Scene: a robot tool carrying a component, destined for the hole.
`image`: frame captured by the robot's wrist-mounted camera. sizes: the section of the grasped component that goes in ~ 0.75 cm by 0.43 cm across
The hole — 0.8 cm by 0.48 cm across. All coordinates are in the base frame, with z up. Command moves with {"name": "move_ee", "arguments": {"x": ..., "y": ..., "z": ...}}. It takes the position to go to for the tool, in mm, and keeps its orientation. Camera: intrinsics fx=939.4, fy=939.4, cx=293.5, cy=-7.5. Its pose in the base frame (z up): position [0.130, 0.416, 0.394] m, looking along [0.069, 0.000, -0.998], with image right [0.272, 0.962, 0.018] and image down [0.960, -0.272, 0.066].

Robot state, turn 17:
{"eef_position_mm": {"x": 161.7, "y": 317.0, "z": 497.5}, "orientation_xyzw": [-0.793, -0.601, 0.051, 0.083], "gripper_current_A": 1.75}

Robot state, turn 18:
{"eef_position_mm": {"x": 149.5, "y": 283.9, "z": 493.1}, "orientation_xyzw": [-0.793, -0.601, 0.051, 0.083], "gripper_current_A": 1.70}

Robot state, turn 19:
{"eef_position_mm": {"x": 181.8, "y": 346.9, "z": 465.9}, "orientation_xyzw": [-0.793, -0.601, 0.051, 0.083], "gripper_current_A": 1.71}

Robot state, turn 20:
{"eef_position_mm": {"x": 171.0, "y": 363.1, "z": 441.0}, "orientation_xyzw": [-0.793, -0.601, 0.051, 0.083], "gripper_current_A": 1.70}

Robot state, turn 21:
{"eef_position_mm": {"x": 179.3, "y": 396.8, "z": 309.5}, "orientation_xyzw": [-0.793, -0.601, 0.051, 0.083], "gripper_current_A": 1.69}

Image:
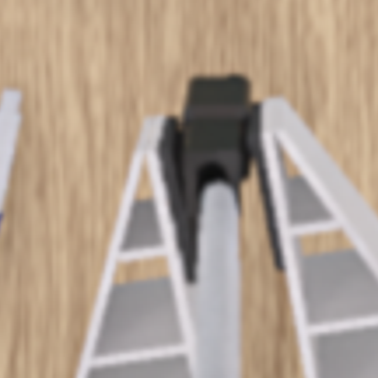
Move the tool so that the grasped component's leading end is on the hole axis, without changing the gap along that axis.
{"name": "move_ee", "arguments": {"x": 176.6, "y": 396.2, "z": 310.3}}

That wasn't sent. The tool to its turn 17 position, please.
{"name": "move_ee", "arguments": {"x": 161.7, "y": 317.0, "z": 497.5}}
